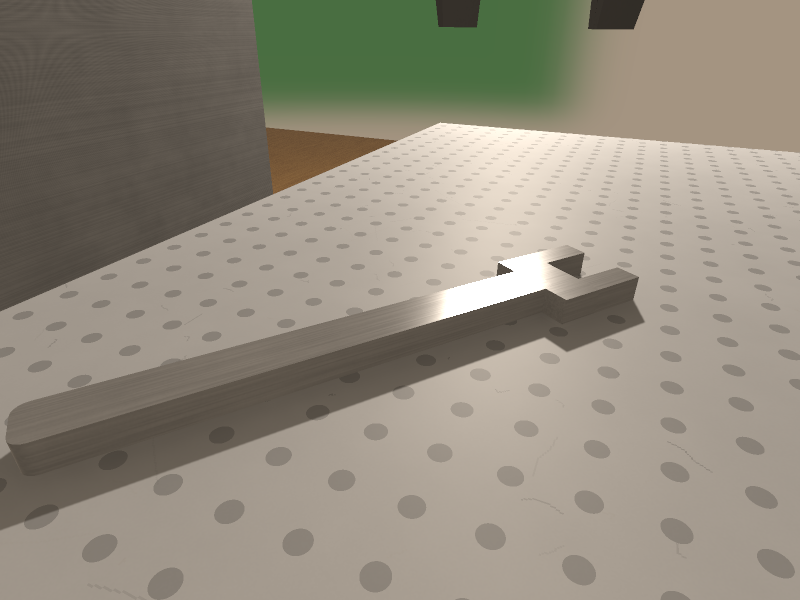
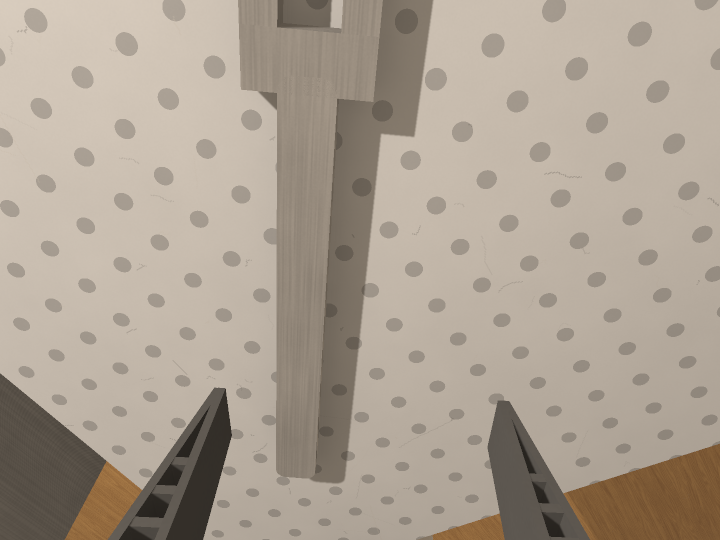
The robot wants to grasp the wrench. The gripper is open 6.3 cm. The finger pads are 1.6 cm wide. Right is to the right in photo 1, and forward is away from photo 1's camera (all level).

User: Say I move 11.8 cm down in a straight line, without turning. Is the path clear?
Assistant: No.
